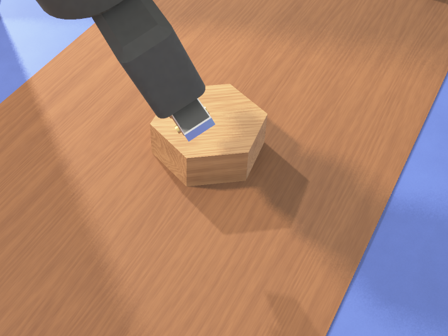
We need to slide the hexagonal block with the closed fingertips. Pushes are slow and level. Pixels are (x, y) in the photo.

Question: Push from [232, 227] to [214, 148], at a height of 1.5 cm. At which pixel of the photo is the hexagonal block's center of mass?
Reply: [209, 133]

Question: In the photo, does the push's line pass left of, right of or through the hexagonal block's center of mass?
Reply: Through it

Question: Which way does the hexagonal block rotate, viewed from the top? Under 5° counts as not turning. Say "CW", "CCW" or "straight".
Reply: straight
